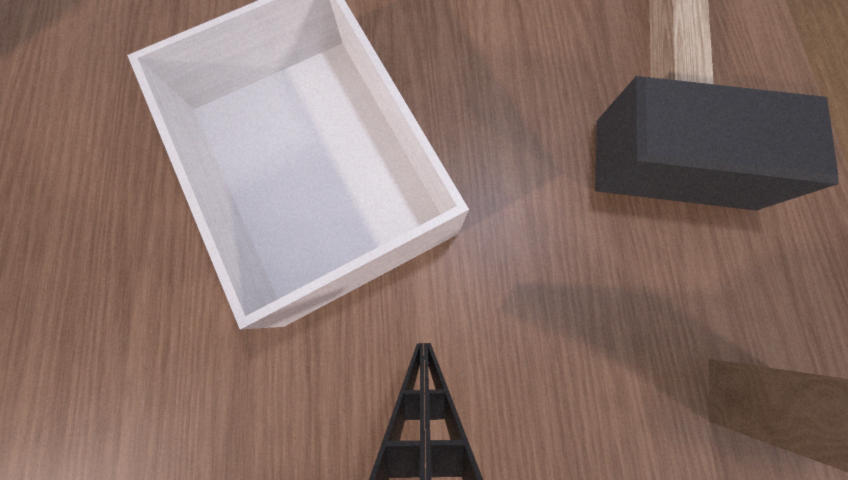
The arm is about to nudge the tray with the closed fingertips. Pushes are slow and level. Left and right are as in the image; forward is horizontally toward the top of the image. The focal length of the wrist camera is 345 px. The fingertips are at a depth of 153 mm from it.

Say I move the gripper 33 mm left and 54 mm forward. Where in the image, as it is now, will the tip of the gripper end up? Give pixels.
(354, 234)

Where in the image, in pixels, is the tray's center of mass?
(309, 157)

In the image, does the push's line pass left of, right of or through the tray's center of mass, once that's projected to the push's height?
Through it

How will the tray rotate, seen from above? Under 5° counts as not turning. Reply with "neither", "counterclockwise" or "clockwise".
neither

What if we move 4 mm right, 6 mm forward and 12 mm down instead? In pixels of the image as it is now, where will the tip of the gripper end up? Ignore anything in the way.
(432, 336)

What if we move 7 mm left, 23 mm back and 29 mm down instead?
(410, 394)

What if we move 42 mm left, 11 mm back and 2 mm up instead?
(325, 379)

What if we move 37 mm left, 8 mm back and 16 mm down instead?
(347, 366)

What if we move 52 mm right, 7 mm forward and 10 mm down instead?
(532, 336)

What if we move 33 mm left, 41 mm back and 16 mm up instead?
(334, 472)

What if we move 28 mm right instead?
(486, 352)

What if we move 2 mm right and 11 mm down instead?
(427, 350)
